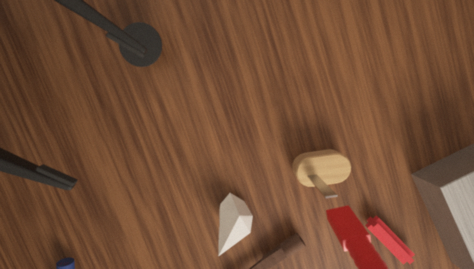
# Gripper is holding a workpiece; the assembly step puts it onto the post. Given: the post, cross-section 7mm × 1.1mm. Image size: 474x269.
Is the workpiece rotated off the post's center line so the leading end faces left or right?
left
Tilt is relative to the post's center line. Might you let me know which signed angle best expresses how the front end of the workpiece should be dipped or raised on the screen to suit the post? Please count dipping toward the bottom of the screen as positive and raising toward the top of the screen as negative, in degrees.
+11.5°
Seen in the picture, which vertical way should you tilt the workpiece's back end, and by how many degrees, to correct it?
Up, 11.5°
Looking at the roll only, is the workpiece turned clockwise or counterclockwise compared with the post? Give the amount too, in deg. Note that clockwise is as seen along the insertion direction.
counterclockwise, 4.6°
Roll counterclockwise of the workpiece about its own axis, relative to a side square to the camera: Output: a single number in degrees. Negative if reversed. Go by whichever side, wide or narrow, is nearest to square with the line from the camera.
-20.0
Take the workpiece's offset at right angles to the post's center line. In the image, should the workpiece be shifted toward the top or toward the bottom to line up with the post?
Toward the top
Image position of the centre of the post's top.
[331, 196]
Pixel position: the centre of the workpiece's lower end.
[337, 212]
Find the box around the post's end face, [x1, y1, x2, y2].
[325, 195, 337, 198]
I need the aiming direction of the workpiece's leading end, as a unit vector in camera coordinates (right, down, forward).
[-0.03, -0.33, 0.94]
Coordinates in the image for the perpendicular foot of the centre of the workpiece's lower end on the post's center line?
[339, 205]
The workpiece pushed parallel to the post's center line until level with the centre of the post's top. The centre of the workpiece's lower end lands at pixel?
[330, 203]
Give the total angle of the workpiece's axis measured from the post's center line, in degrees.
11.7°
